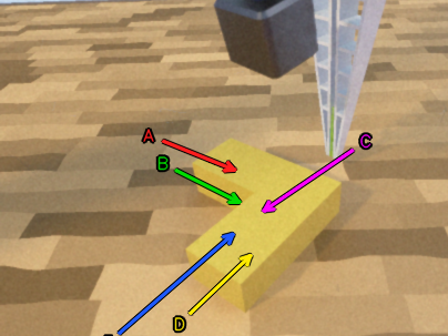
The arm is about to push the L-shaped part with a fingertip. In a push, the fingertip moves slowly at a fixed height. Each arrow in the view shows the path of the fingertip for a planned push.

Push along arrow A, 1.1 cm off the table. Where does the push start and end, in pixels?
From (163, 141) to (234, 169)

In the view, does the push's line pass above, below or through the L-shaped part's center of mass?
Above it

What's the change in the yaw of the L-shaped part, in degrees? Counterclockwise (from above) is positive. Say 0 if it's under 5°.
-8
